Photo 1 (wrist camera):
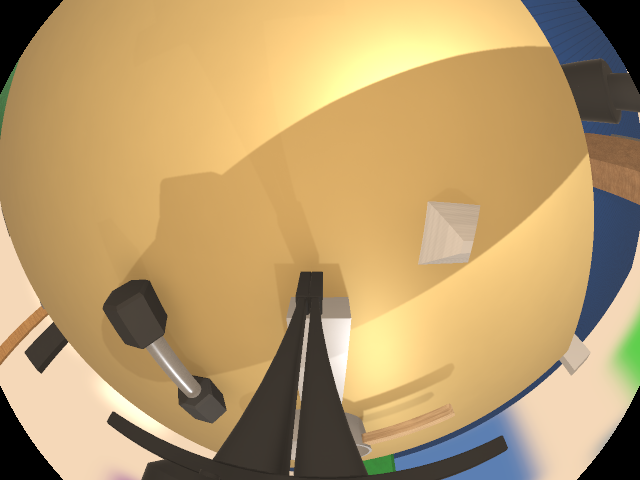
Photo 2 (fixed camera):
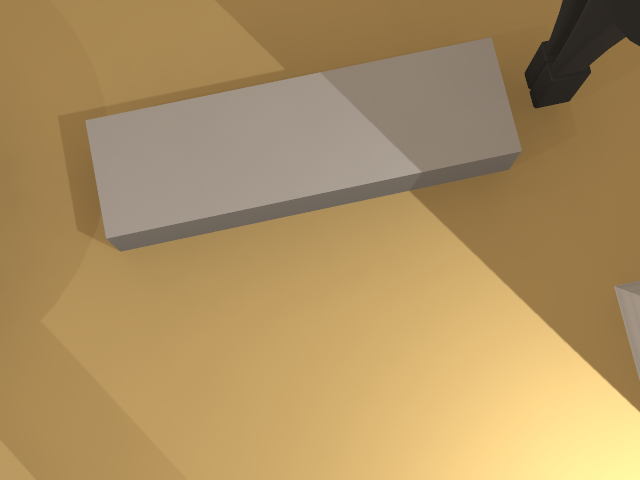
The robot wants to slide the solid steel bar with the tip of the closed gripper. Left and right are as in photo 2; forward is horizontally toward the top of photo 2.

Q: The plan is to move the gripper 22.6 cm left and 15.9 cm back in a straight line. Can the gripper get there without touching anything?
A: No
